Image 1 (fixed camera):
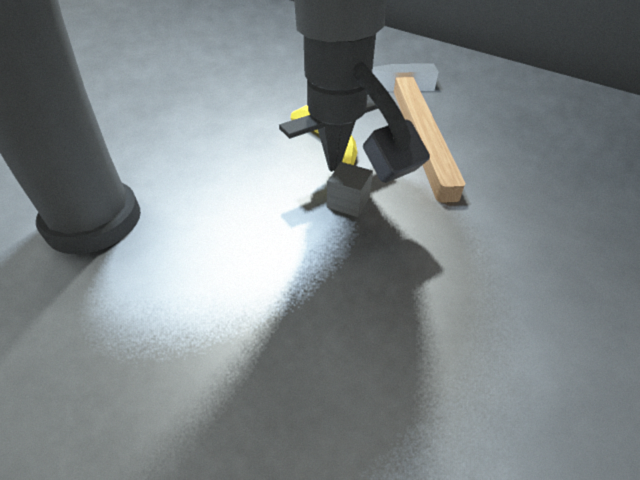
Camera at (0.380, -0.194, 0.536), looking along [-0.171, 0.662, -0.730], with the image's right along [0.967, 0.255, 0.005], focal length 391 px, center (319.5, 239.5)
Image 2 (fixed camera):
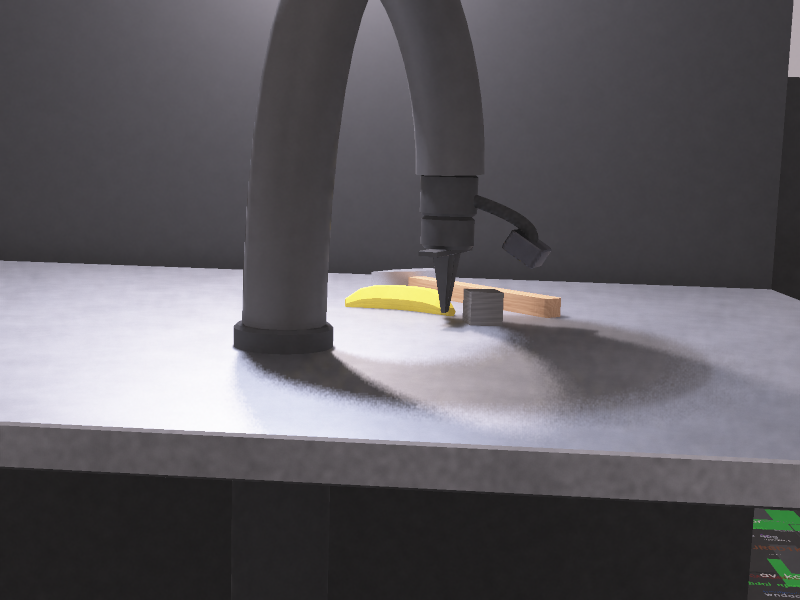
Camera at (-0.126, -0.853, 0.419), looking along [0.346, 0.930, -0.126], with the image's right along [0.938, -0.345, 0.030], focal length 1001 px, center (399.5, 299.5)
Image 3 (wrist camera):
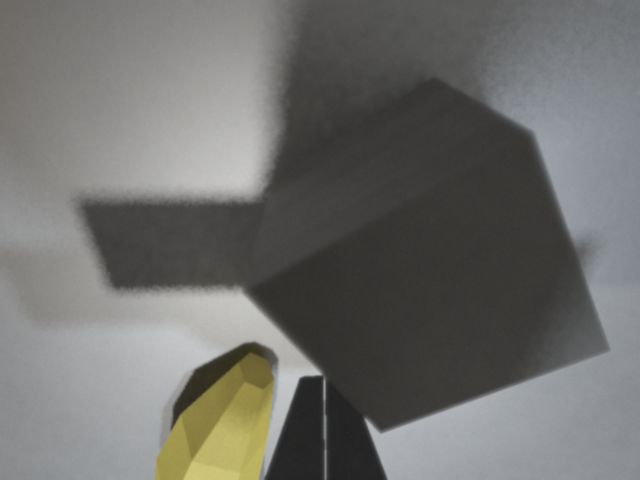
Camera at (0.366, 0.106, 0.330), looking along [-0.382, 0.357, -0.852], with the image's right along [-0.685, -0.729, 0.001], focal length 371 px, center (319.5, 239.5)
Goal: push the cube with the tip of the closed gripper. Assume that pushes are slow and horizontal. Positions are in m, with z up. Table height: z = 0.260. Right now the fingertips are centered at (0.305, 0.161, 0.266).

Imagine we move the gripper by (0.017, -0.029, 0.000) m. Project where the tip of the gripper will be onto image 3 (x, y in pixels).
(369, 282)

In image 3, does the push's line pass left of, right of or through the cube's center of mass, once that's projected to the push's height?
Through it

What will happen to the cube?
It slides along with almost no turn.

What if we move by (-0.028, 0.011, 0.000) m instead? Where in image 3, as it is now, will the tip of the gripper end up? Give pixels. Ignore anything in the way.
(359, 440)
